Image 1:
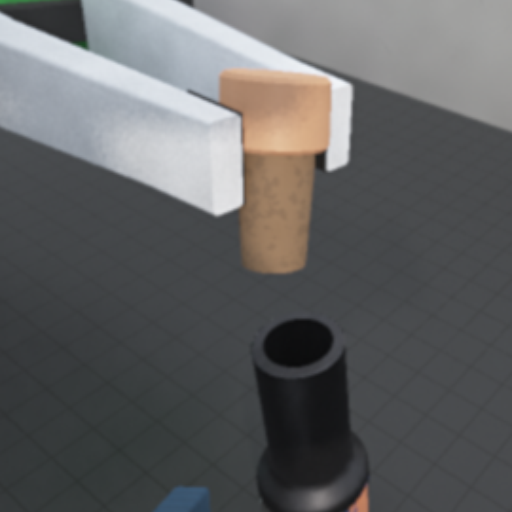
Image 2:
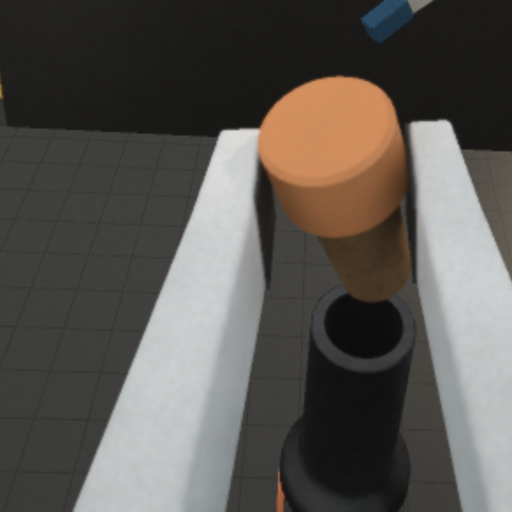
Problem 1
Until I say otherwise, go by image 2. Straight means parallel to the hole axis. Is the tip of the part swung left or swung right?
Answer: It's swung right.

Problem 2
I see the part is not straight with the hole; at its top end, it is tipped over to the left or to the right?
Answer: It is tipped to the left.

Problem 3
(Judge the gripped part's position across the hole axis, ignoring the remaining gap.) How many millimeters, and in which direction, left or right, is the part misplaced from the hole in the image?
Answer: 0.9 mm, right

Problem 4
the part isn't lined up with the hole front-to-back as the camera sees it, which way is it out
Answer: forward, toward the camera

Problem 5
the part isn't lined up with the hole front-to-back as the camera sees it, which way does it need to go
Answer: back, away from the camera

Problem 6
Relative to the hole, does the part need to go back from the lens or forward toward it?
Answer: Back from the lens, 4.9 mm.

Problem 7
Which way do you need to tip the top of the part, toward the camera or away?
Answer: away

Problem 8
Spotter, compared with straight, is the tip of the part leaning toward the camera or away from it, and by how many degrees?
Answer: Away from the camera, 12°

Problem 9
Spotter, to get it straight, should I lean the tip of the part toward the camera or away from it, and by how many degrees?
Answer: Toward the camera, 12°
